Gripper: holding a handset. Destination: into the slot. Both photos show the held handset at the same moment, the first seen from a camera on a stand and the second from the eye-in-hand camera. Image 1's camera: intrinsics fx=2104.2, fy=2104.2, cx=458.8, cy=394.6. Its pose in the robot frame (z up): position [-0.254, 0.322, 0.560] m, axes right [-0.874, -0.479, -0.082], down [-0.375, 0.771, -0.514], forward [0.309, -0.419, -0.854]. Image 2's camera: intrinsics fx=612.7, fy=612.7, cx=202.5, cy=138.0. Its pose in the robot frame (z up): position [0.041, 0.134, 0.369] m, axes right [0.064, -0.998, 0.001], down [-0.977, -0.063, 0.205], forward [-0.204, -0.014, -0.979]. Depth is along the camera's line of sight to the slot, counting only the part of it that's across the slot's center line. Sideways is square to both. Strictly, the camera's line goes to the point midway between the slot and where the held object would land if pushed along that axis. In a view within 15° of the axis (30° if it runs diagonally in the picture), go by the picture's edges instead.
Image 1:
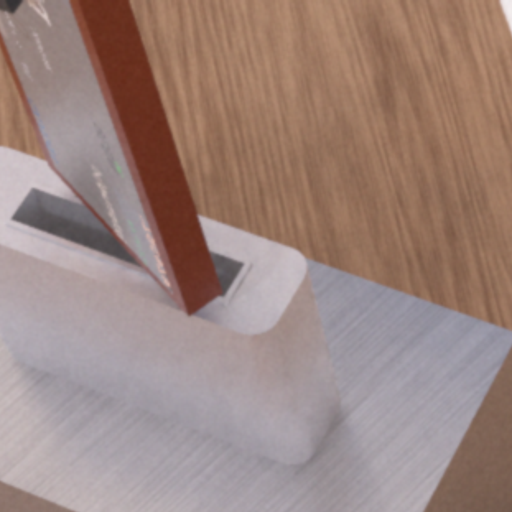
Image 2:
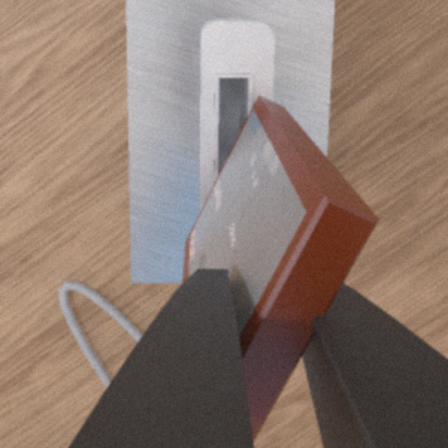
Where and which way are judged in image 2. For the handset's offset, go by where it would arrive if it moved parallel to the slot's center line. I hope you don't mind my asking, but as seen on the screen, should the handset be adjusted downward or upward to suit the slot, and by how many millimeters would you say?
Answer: Upward, 4 mm

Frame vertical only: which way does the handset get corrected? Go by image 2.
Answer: Toward the top

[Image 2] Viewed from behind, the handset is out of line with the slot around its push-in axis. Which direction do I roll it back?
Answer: Counterclockwise

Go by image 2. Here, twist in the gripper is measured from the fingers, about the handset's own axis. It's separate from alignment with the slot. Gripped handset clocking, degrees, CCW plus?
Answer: -25°

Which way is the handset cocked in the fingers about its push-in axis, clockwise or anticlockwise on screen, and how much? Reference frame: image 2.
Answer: clockwise, 25°

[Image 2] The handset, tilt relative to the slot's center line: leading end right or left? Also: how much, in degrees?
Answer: 0°
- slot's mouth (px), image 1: (126, 241)
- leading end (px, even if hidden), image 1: (134, 230)
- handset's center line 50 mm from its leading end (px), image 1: (85, 96)
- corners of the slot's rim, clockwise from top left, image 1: (32, 187), (245, 263), (223, 297), (9, 219)
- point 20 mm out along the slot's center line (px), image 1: (107, 191)
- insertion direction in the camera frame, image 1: [0.08, 0.51, 0.85]
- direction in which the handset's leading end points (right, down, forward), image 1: [0.08, 0.51, 0.85]
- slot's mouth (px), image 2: (232, 160)
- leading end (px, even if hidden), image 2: (233, 175)
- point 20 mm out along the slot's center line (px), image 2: (235, 174)
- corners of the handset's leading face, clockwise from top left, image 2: (259, 97), (280, 107), (208, 249), (188, 239)
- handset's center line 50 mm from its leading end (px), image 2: (242, 222)
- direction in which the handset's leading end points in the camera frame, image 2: [0.00, -0.20, 0.98]
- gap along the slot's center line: 7 mm
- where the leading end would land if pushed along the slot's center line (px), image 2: (232, 170)
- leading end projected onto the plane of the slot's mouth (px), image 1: (140, 245)

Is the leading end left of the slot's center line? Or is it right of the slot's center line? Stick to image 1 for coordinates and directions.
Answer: right

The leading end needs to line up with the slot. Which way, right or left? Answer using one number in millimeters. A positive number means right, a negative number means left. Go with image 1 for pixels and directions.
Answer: -3

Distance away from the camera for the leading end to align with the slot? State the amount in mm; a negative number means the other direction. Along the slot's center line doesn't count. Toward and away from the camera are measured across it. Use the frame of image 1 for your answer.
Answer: 3

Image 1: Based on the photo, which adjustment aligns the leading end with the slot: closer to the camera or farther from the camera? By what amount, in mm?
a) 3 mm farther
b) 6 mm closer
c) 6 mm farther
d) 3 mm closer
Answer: a
